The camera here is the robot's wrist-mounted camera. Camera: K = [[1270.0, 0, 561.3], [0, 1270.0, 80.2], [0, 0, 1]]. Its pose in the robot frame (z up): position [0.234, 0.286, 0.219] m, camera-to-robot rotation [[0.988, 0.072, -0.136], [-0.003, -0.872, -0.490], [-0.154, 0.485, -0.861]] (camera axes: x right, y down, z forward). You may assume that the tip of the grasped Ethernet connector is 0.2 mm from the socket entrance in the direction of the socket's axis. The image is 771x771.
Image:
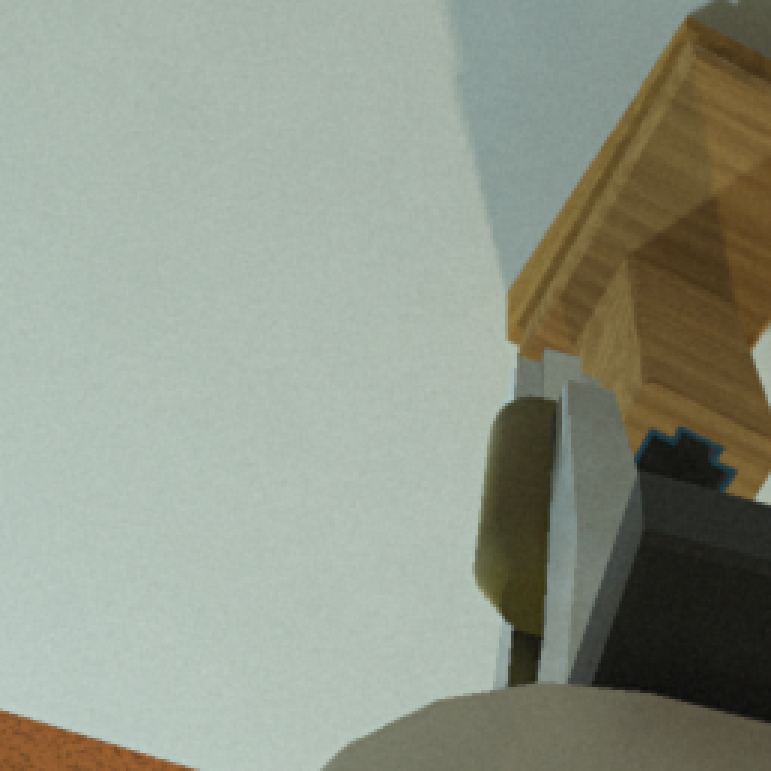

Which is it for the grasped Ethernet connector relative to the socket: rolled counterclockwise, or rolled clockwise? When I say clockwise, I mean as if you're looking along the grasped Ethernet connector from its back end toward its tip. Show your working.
Across its tip, its midline runs from [510, 376] to [592, 398]
Matched to the socket, that would run from [513, 369] to [589, 406]
So it's rolled about 12° counterclockwise
So: counterclockwise
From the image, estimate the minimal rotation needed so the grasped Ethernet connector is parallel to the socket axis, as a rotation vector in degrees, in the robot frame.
[0, 0, 0]
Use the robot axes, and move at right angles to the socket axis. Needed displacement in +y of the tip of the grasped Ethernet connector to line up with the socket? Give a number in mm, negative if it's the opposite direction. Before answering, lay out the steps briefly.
Move right ≈ 16.4 mm, along [0.98, 0.08, -0.18]
Move away from the camera ≈ 14.6 mm, along [0.13, -0.95, 0.27]
y: 16.4 × 0.08 + 14.6 × -0.95 = -12.6 mm
So: -12.6
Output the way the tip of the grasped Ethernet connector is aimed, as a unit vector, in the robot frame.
[-0.15, -0.29, -0.95]
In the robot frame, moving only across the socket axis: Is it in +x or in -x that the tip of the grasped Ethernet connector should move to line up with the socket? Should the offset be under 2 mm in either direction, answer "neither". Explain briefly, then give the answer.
Move right ≈ 16.4 mm, along [0.98, 0.08, -0.18]
Move away from the camera ≈ 14.6 mm, along [0.13, -0.95, 0.27]
x: 16.4 × 0.98 + 14.6 × 0.13 = 18.0 mm
So: +x
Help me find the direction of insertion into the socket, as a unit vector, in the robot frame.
[-0.15, -0.29, -0.95]
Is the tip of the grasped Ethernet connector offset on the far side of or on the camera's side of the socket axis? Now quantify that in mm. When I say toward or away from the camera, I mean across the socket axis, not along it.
14.6 mm to the camera's side
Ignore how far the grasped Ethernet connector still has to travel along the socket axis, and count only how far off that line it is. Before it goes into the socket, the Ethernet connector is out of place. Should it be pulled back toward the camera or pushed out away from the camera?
Pushed out
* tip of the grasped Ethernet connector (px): [551, 387]
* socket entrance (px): [679, 474]
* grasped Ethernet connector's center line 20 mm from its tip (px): [550, 463]
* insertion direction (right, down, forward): [0.00, -0.22, 0.98]
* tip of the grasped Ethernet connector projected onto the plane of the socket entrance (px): [551, 387]
